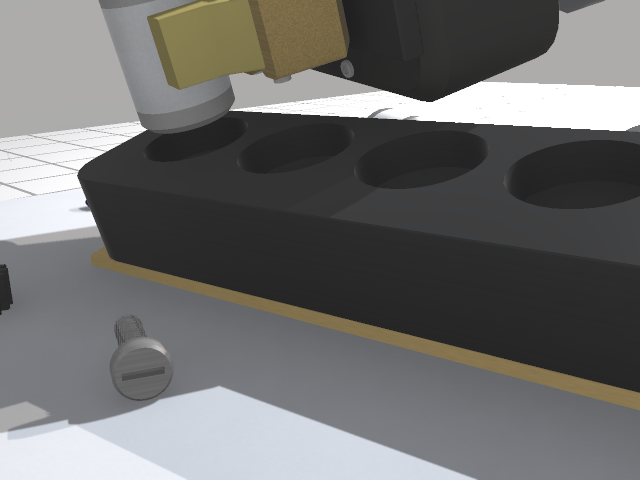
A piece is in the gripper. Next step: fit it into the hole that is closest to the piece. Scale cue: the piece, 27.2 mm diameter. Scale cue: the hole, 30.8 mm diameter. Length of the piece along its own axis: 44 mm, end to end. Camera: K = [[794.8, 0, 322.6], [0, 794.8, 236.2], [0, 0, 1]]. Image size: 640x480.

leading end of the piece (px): (190, 116)
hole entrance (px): (195, 138)
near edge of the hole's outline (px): (201, 155)
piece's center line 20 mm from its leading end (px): (168, 47)
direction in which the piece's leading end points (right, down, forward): [0.21, 0.86, 0.46]
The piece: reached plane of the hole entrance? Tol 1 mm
no
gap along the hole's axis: 6.6 mm
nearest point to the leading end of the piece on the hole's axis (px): (189, 117)
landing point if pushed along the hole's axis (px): (196, 138)
